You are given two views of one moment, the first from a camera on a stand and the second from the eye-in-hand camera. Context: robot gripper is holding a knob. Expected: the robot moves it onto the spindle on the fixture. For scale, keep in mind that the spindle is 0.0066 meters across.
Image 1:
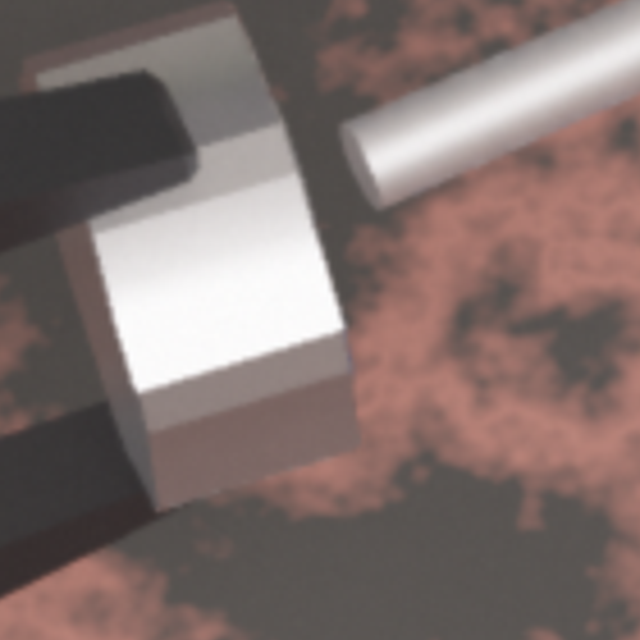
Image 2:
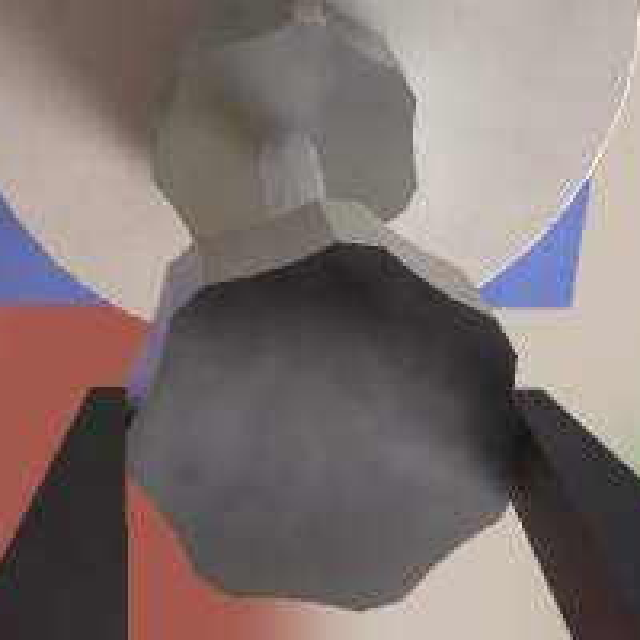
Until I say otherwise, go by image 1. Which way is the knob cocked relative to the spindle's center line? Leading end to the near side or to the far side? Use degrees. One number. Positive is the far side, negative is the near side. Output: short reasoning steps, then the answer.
Leading end at (290, 221)
10 mm back along its center line: (152, 263)
If it were straight, that would be at (160, 279)
The difference has a component of 2.0 px to the far side
At about 2.41 px/mm, that's 2.0 / 2.41 = 0.8 mm
Its back end leans asin(0.8 / 10) = 5° that way, so its leading end points to the near side
So: -5
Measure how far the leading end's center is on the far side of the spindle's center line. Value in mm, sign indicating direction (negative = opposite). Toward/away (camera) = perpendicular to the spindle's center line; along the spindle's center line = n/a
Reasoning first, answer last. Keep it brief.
Image 1: leading end at (290, 221), spindle at (360, 166)
Image 2: leading end at (308, 376), spindle at (330, 347)
Let g be the gap along the axis, d the offset away from image 1's camera, and s the offset downward in image 1
s ≈ 1.5 mm
In image 1 it looks 6.0 mm out along the axis: 0.98 g + 0.2 d = 6.0
In image 2 it looks 2.1 mm out along the axis: 0.48 g - 0.67 d + 0.57 s = 2.1
Solving: g = 5.7 mm, d = 2.2 mm
So: 2.2
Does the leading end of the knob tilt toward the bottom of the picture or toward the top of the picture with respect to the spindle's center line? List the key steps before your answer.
Leading end at (290, 221)
10 mm back along its center line: (152, 263)
If it were straight, that would be at (160, 279)
The difference has a component of 17.9 px toward the top of the picture
At about 14.42 px/mm, that's 17.9 / 14.42 = 1.2 mm
Its back end leans asin(1.2 / 10) = 7° that way, so its leading end points toward the bottom of the picture
So: down
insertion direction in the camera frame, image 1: [0.88, -0.39, 0.28]
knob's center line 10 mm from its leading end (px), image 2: (320, 416)
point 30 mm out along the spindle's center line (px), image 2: (370, 526)
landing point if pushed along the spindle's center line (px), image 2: (302, 346)
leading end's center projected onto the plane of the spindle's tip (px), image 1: (364, 188)
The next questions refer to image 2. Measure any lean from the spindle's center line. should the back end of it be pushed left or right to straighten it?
left
